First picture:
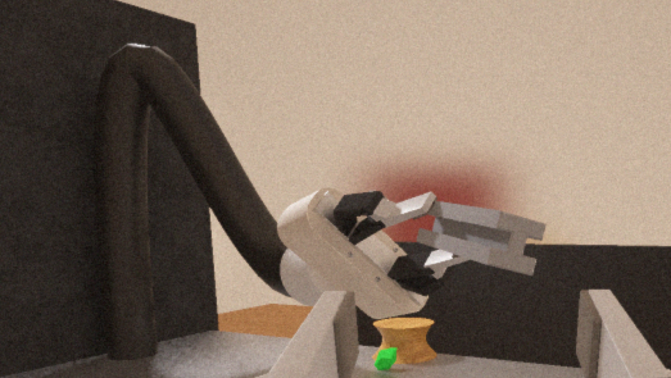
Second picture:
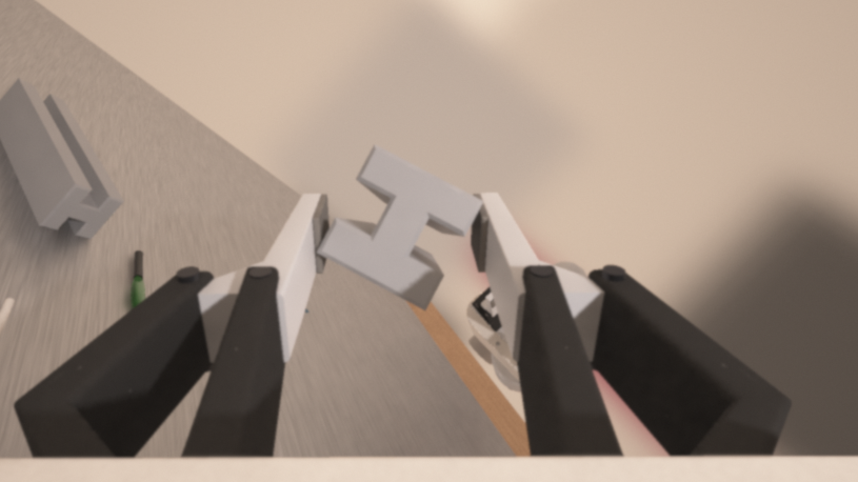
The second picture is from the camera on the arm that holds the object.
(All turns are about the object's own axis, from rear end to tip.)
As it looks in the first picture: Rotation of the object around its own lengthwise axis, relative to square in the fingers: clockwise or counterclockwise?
Counterclockwise
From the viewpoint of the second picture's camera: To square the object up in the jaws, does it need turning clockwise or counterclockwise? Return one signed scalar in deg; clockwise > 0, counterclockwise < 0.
-28
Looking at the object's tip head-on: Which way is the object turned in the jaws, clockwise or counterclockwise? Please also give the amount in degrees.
28° counterclockwise
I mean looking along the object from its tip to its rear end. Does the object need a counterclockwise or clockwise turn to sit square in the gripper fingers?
Clockwise
